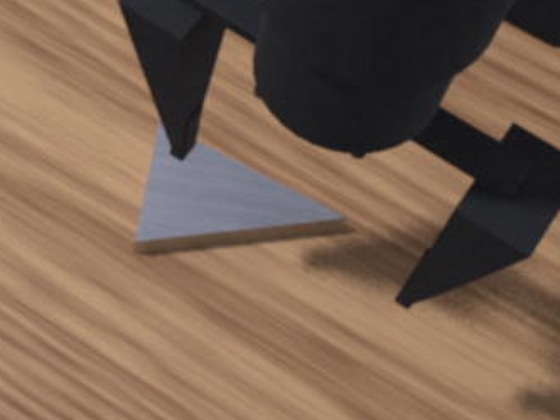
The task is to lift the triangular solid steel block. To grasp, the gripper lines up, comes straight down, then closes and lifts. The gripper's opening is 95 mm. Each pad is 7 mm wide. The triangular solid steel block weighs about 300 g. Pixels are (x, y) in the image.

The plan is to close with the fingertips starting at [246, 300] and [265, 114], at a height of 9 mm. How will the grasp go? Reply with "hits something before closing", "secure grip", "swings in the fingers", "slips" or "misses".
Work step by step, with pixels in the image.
Way in: clear.
The fingers overlap it by 5 mm from their tips.
Width at the pads: 30 mm
Once gripped, the pads press on it about 20° from head-on.
Weight: about 300 g
Center of mass: [211, 198], 20 mm horizontally from the middle of where it's gripped
The pads can hold that.
Answer: secure grip
